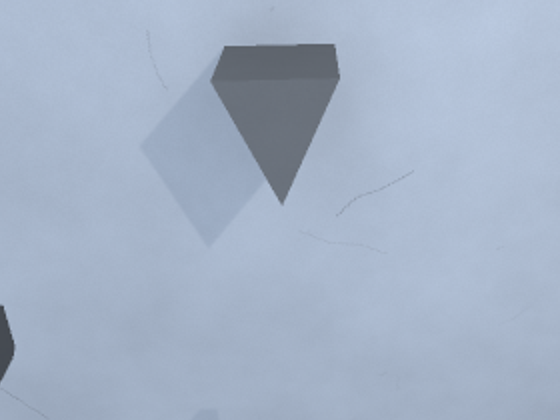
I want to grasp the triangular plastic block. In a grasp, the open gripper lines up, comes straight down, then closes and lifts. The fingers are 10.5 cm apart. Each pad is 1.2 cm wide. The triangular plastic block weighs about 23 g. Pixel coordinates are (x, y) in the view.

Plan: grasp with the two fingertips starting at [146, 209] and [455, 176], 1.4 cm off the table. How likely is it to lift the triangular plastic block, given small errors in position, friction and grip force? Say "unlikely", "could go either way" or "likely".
could go either way
